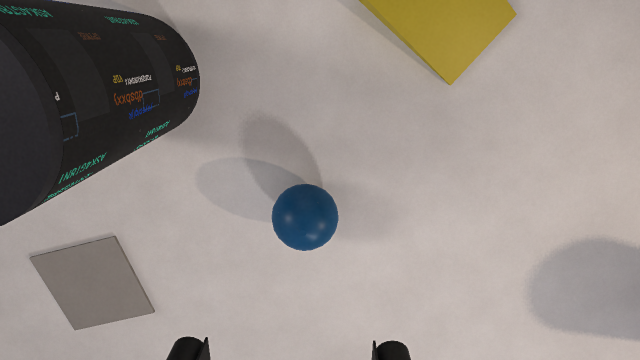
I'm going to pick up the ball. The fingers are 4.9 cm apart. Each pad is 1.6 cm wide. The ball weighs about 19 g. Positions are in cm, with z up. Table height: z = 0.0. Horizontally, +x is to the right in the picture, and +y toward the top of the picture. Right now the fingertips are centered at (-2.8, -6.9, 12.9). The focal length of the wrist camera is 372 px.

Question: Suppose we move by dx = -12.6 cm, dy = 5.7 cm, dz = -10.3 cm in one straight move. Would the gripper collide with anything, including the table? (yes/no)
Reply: yes

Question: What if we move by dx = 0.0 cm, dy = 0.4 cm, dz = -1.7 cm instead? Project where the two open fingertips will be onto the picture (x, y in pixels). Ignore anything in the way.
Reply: (223, 309) and (366, 311)

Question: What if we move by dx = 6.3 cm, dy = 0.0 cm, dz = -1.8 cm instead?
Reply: (406, 318) and (549, 320)

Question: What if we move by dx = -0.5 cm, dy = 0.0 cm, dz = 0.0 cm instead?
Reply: (192, 356) and (353, 359)

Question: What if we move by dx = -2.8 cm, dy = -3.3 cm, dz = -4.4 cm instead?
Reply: (185, 334) and (293, 336)

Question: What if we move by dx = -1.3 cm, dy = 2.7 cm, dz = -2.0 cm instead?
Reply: (180, 245) and (328, 248)
